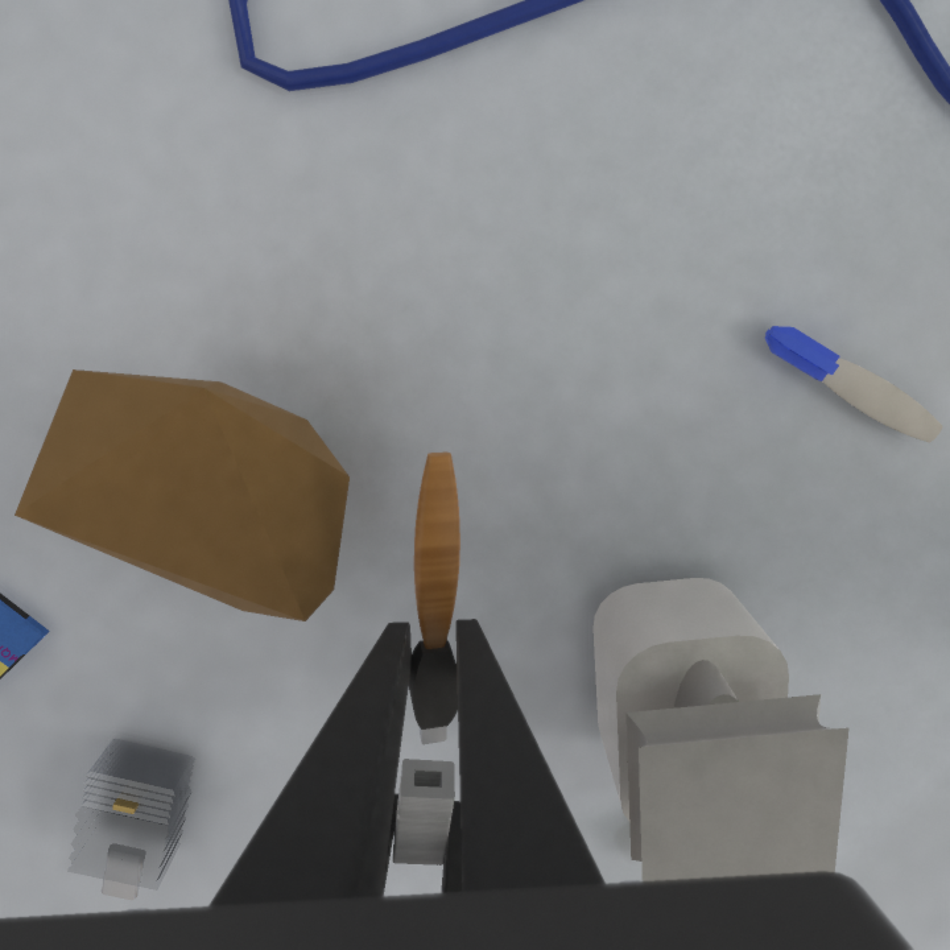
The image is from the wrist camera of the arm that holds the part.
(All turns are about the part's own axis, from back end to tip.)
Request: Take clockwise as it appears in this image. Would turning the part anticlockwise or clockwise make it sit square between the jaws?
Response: Clockwise
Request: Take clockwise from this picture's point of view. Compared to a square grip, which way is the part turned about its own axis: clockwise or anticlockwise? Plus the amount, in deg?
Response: Anticlockwise, 11°
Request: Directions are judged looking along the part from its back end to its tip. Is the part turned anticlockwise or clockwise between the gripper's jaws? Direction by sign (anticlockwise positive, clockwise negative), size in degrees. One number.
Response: +11
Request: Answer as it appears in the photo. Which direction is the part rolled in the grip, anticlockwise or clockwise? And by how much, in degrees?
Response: Anticlockwise, 11°
